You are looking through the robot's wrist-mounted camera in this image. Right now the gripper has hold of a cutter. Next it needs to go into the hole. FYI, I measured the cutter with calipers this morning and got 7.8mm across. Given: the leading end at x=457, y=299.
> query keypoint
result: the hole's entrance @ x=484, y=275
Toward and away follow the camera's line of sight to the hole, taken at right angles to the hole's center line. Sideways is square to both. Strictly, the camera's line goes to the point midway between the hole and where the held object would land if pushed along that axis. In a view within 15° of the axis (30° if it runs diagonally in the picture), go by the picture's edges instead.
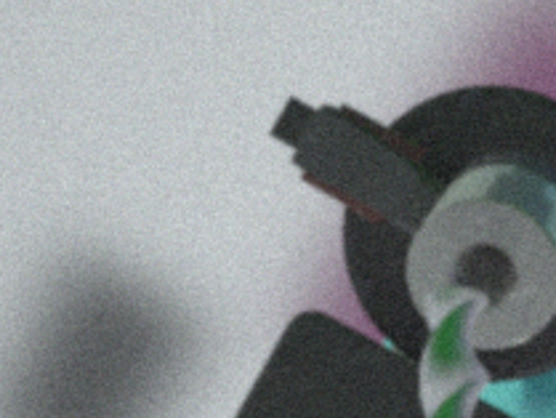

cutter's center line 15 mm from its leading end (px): x=455, y=356
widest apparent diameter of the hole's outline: 65 px
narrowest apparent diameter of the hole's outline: 60 px
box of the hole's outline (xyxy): [452, 245, 516, 306]
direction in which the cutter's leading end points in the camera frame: [0.01, -0.46, 0.89]
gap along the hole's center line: 13.2 mm
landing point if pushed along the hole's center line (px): x=473, y=265
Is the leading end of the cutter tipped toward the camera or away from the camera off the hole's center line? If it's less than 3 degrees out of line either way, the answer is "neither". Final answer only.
neither
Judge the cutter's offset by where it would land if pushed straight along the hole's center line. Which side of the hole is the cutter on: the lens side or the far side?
the lens side
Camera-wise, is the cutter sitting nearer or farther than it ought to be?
nearer
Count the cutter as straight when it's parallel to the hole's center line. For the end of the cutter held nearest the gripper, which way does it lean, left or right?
right
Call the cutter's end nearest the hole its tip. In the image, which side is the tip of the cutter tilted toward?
Left
